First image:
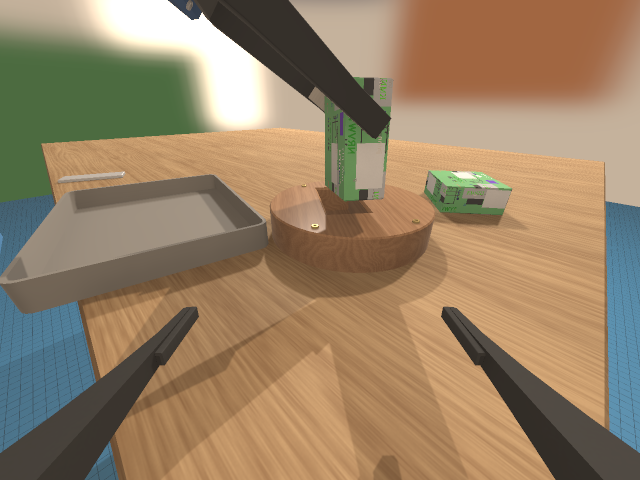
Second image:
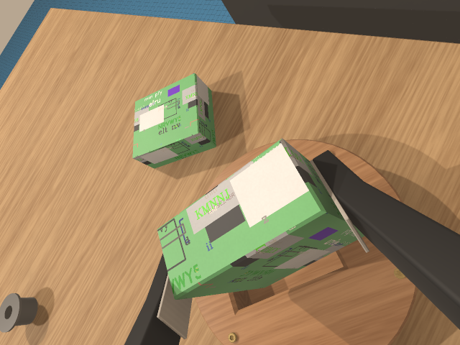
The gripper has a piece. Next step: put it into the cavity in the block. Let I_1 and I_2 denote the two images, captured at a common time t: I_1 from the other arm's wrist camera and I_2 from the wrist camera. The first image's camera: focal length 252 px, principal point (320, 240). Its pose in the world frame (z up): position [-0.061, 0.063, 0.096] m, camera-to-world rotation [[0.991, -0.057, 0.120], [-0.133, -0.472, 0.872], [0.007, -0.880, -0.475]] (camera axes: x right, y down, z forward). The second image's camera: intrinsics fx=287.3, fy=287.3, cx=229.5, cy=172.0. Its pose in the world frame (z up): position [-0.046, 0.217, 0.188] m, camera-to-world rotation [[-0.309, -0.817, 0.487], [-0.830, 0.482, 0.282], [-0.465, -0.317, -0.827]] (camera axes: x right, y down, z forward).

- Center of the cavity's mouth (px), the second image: (275, 261)
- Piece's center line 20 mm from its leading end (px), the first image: (351, 164)
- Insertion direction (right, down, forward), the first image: [-0.01, 0.88, 0.48]
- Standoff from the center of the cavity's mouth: 12.3 mm
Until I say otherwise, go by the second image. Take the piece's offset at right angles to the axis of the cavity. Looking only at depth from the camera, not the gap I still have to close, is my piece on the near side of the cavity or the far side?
It's on the near side.
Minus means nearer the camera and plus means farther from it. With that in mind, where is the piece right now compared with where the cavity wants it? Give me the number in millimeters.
-14.2 mm
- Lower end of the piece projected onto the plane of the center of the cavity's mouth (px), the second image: (306, 240)
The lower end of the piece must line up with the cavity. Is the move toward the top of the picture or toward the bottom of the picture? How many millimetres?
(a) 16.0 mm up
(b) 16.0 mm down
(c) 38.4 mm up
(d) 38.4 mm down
b
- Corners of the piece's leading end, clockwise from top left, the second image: (248, 241), (337, 187), (367, 232), (266, 285)
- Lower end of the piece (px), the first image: (350, 192)
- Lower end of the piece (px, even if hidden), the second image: (301, 237)
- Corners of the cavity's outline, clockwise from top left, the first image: (316, 188), (349, 187), (369, 211), (327, 213)
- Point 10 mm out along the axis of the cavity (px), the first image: (340, 187)
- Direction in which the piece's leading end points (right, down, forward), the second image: [0.56, 0.25, 0.79]
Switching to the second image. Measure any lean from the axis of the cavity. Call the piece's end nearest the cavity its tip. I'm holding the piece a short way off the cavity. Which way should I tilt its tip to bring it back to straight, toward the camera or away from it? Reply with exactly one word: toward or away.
away
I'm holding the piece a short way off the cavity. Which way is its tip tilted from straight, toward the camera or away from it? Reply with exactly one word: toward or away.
toward
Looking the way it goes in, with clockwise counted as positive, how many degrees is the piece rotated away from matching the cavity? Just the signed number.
-3
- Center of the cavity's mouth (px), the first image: (340, 198)
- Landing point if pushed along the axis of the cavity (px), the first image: (349, 207)
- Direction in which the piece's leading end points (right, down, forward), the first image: [0.01, 0.93, 0.37]
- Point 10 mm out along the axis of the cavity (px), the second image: (269, 260)
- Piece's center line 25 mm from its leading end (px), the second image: (280, 233)
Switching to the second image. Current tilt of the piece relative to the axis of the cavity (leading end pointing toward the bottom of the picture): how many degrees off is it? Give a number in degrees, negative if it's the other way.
-5
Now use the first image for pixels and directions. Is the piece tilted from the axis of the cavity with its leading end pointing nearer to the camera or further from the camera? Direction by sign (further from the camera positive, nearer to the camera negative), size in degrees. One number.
-7
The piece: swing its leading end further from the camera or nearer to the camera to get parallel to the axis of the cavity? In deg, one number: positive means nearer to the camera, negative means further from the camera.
-7
